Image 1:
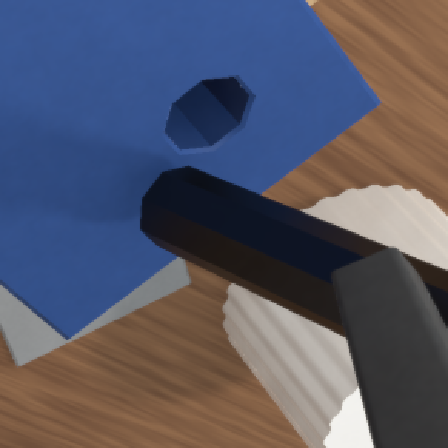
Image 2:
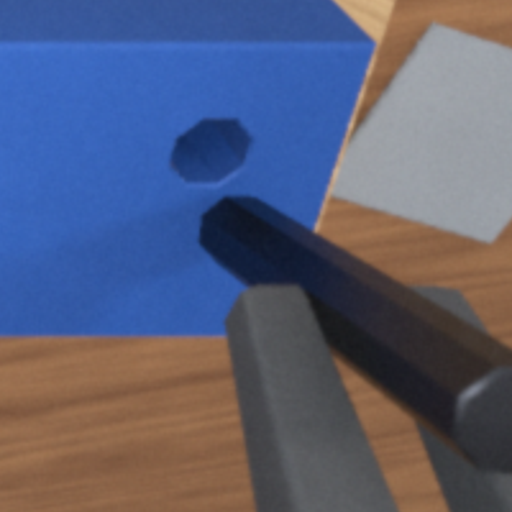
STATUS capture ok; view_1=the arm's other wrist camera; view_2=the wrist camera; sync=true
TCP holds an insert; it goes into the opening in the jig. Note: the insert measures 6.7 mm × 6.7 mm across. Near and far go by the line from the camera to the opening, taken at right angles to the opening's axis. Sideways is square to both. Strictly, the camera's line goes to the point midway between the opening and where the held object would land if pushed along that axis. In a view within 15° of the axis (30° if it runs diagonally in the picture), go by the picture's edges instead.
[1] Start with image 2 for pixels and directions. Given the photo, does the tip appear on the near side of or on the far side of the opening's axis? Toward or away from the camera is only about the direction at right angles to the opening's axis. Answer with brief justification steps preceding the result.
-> Image 2: tip at [234, 229], opening at [211, 153]
Image 1: tip at [170, 205], opening at [208, 116]
Let g be the gap along the axis, d the offset away from image 2's camera, and s the offset to the right in image 2
s ≈ -2.0 mm
In image 2 it looks 7.3 mm out along the axis: 0.61 g + 0.79 d + 0.01 s = 7.3
In image 1 it looks -7.0 mm across the axis (right is positive): -0.78 d + 0.62 s = -7.0
Solving: g = 2.4 mm, d = 7.4 mm
Final answer: far side

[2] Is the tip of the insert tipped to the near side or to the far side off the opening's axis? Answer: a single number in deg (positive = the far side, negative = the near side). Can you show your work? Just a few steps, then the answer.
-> Tip at [234, 229]
30 mm back along its center line: [373, 324]
If it were straight, that would be at [374, 446]
The difference has a component of 90.2 px to the near side
At about 9.39 px/mm, that's 90.2 / 9.39 = 9.6 mm
Its tail end leans asin(9.6 / 30) = 19° that way, so its tip points to the far side
Final answer: +19

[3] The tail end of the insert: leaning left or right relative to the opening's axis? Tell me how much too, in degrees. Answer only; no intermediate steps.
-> right, 9°
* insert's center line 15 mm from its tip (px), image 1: [306, 265]
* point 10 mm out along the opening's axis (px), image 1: [271, 187]
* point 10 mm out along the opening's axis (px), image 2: [250, 211]
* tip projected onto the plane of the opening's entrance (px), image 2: [225, 215]
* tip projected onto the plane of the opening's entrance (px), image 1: [156, 187]

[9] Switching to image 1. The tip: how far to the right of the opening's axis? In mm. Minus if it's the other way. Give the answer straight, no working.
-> -6.9

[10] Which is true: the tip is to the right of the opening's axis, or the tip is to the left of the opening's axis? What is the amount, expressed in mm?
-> left, 6.9 mm

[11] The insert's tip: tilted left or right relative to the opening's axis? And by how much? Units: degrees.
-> left, 20°
